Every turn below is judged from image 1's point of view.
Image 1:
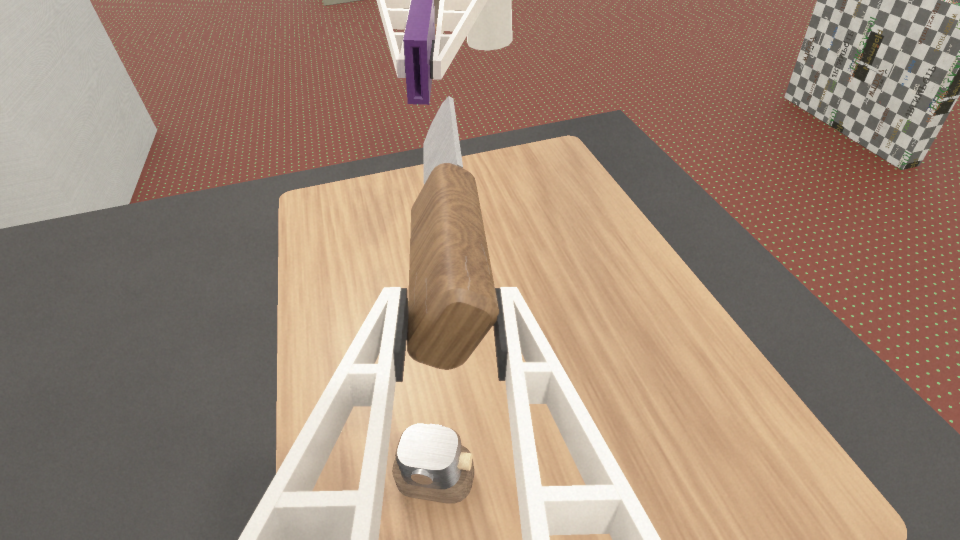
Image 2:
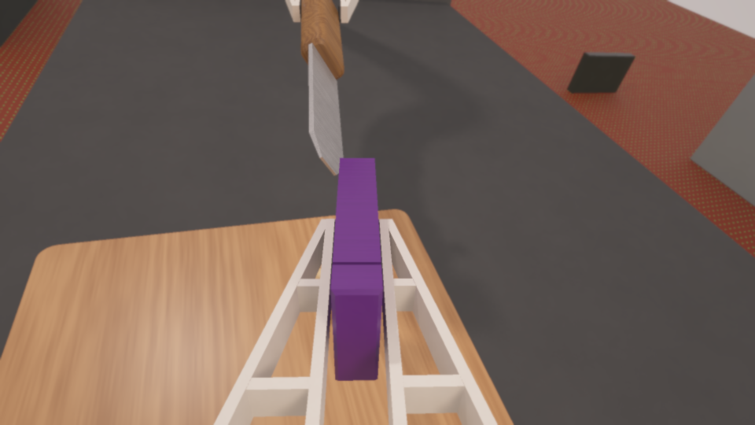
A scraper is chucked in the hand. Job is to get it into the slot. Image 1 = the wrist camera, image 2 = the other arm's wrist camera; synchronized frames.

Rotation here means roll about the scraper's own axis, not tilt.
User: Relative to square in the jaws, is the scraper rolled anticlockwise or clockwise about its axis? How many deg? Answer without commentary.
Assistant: 28 deg clockwise
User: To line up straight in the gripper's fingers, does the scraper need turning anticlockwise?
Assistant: Yes
